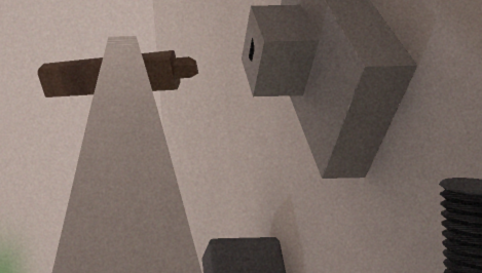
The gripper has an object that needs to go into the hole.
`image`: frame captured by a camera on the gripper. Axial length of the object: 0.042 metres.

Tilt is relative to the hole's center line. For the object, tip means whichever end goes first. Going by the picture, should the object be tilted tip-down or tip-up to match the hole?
tip-down
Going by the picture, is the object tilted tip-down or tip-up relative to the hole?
tip-up
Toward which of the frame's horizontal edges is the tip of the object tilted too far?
Toward the top edge
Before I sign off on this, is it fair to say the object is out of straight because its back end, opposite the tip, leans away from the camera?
Yes
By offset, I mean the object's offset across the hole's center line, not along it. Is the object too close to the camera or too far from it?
Too far
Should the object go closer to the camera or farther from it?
Closer
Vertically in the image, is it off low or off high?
Low
